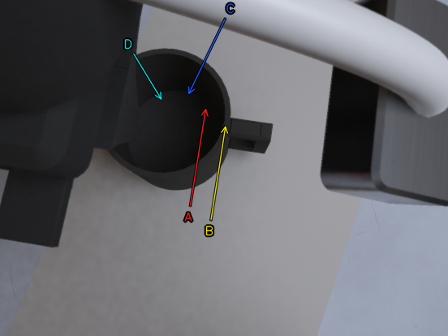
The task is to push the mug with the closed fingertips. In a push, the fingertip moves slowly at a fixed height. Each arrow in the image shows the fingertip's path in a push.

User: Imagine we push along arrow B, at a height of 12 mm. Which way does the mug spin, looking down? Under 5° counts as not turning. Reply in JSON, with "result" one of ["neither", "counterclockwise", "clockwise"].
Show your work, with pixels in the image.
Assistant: The push goes from (211, 219) to (225, 126).
In the image, it goes mostly up.
The center of mass is at (180, 129). Projected to the push's height, it's at (183, 135).
The push's line passes right of the center of mass.
Pushing up, right of the center of mass, turns it counterclockwise.
Answer: {"result": "counterclockwise"}
